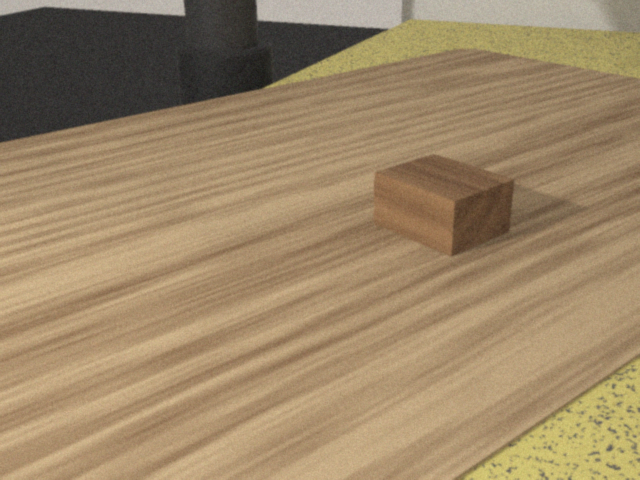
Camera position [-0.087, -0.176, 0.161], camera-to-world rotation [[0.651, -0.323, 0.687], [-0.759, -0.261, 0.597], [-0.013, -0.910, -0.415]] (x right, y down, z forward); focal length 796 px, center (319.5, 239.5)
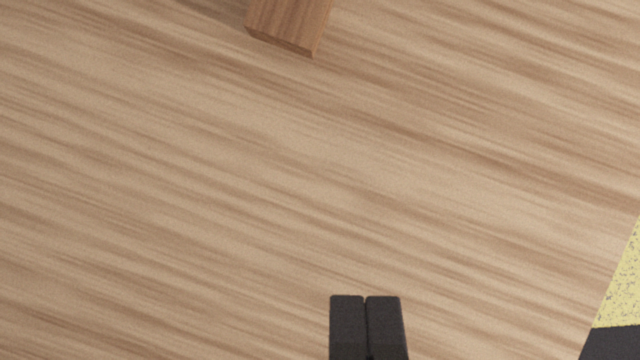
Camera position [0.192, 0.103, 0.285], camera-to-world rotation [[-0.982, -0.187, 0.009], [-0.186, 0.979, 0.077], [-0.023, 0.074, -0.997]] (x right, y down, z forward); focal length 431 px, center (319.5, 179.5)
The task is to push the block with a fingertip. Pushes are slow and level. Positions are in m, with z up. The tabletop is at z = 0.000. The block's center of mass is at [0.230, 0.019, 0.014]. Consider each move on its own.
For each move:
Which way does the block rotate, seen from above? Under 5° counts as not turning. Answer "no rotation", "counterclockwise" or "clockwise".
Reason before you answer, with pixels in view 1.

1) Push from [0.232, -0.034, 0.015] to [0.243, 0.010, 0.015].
Center of mass: [441, 202]
Path: [543, 225] to [472, 196]
Looking along the push, its line passes 0.015 m right of the center of mass.
Pushing on the right turns it counterclockwise.
Answer: counterclockwise

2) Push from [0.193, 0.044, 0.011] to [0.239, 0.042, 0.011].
Center of mass: [441, 202]
Path: [356, 218] to [412, 192]
Looking along the push, its line passes 0.024 m left of the center of mass.
Pushing on the left turns it clockwise.
Answer: clockwise
